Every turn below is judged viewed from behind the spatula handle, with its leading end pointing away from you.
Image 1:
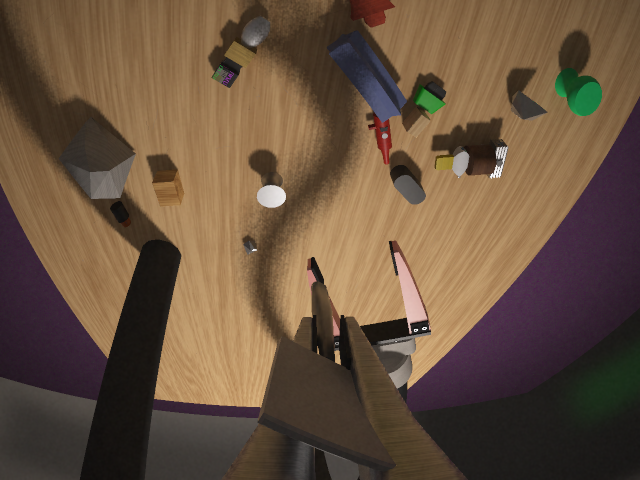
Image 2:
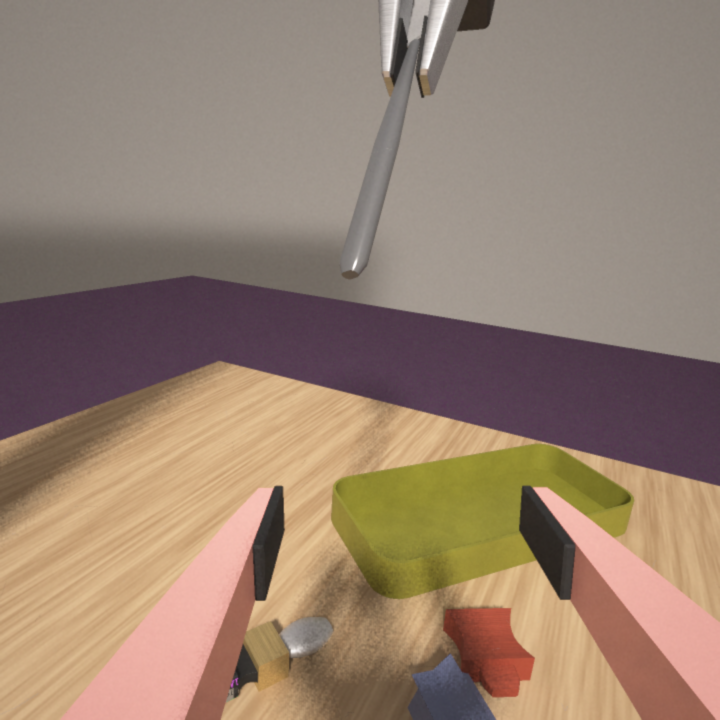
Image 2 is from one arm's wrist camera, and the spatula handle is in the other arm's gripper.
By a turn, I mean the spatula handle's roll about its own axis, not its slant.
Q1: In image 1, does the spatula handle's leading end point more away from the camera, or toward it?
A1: away

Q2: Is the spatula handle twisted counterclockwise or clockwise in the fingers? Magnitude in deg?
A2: clockwise, 29 degrees

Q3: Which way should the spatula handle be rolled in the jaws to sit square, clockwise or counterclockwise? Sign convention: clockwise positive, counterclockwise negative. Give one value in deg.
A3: -29
